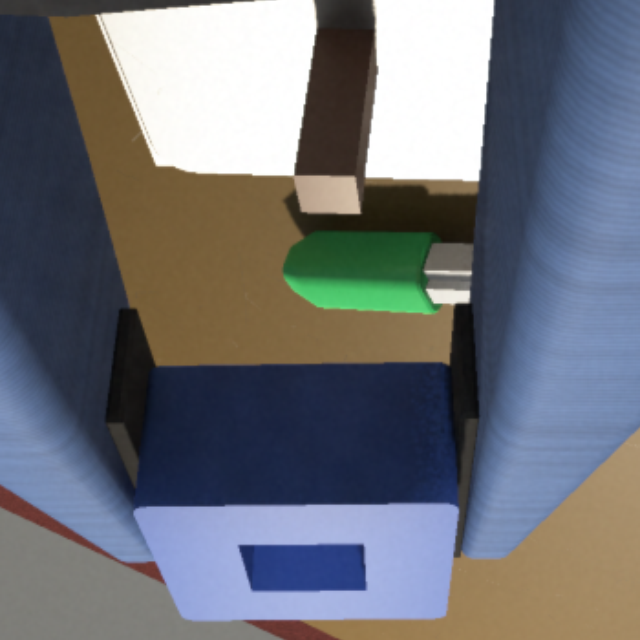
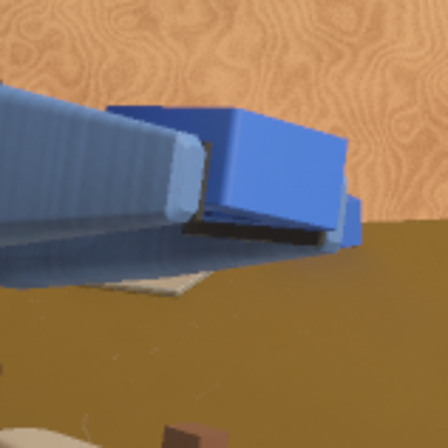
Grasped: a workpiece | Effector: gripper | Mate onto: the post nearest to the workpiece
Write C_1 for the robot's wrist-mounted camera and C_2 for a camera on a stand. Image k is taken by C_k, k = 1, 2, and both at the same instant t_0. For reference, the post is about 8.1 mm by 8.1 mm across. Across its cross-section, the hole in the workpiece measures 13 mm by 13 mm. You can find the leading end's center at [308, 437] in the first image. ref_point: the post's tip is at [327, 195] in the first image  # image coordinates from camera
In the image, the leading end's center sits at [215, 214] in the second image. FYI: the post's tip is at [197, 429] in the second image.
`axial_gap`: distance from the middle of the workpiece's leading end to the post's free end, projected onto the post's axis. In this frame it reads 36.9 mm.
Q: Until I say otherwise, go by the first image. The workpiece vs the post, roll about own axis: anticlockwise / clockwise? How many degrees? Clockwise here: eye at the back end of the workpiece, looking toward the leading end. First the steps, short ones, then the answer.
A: Across its leading end, its midline runs from [172, 438] to [445, 435]
Matched to the post, that would run from [173, 443] to [446, 431]
So it's rolled about 4° clockwise
=> 4° clockwise
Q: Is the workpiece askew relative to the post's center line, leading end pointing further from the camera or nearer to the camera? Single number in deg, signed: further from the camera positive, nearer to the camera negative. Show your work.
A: If it were straight, the workpiece would be seen about 67° from end-on
It's seen about 61° from end-on
Its back end leans 67 - 61 = 6° nearer to the camera, so its leading end points further from the camera
=> 6
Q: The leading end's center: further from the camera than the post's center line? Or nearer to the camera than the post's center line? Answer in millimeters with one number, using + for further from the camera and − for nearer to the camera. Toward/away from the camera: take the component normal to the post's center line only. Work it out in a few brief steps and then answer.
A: The first image: leading end at [308, 437], post at [327, 195]
The second image: leading end at [215, 214], post at [197, 429]
Let g be the gap along the axis, d the offset away from the first image's camera, and s the offset to the right in the first image
s ≈ 1.7 mm
In the first image it looks 27.3 mm out along the axis: 0.81 g + 0.58 d = 27.3
In the second image it looks 37.0 mm out along the axis: 0.98 g - 0.15 d + 0.14 s = 37.0
Solving: g = 36.8 mm, d = -4.4 mm
=> -4.4
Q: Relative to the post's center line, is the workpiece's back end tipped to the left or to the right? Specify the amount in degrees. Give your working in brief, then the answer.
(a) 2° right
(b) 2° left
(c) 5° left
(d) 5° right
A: Leading end at [308, 437]
10 mm back along its center line: [306, 516]
If it were straight, that would be at [297, 518]
The difference has a component of 8.4 px to the right
At about 9.03 px/mm, that's 8.4 / 9.03 = 0.9 mm
Its back end leans asin(0.9 / 10) = 5° that way, so its leading end points to the left
=> d
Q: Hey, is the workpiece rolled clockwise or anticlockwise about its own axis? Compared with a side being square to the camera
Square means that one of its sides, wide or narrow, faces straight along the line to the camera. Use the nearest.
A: Anticlockwise
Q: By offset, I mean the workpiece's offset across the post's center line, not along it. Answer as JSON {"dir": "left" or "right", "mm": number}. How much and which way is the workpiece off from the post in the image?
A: {"dir": "right", "mm": 1.7}
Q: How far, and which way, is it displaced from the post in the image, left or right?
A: 1.7 mm right
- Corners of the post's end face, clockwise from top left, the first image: [292, 175], [355, 176], [360, 214], [301, 212]
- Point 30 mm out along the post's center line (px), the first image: [299, 398]
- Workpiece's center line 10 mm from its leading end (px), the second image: [222, 158]
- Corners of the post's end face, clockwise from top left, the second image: [164, 425], [193, 421], [229, 432], [200, 436]
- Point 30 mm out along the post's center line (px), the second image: [219, 257]
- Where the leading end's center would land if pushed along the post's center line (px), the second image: [188, 422]
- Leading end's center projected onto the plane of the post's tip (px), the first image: [343, 176]
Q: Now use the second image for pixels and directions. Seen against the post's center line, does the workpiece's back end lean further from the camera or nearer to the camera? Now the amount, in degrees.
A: 8° further
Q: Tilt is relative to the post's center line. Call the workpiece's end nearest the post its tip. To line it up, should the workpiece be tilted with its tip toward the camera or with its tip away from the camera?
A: Tilt it 8° with its tip away from the camera.
